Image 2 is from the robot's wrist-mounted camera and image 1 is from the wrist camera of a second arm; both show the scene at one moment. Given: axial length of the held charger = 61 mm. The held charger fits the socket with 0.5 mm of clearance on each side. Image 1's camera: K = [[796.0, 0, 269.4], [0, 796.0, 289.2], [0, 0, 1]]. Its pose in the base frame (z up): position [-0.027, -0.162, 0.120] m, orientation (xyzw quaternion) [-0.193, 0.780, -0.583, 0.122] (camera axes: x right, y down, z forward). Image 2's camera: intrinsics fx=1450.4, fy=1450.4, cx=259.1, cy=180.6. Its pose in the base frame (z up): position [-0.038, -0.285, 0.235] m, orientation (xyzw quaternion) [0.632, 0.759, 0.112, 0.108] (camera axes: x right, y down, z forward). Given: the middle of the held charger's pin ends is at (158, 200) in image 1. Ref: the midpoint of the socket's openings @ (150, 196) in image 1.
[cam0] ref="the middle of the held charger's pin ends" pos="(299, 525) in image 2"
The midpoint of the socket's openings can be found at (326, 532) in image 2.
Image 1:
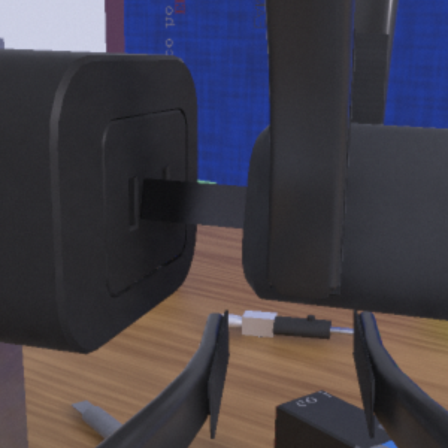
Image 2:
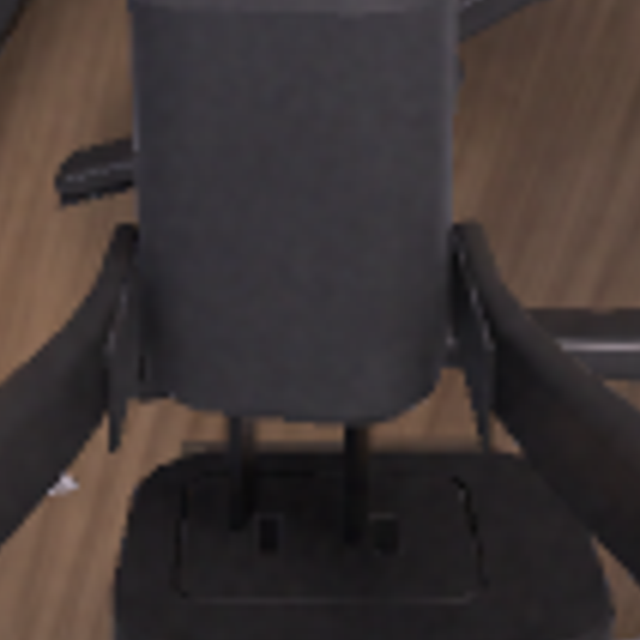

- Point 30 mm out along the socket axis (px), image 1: (337, 212)
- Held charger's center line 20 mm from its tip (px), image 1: (278, 211)
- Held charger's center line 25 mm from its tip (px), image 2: (298, 313)
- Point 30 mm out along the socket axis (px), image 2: (326, 273)
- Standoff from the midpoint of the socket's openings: 0.2 mm
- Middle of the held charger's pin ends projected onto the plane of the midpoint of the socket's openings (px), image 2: (299, 526)
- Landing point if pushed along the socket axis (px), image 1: (157, 200)
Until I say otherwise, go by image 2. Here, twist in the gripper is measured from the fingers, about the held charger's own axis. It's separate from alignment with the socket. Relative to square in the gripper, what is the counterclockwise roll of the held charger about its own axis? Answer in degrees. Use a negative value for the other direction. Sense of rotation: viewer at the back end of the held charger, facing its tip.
-13
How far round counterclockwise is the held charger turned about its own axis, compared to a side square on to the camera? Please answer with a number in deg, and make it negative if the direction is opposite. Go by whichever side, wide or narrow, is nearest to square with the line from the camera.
-13
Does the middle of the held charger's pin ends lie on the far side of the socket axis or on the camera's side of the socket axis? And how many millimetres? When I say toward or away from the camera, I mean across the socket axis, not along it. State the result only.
1.1 mm to the far side
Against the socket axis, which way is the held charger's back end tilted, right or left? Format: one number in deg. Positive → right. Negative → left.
0
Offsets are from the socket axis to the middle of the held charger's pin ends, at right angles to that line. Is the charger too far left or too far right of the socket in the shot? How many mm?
Left, 2.9 mm
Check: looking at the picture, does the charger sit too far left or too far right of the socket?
Too far left
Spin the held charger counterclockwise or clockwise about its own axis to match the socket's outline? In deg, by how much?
13° counterclockwise
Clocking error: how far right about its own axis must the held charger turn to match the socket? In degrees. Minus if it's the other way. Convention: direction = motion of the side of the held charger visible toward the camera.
13
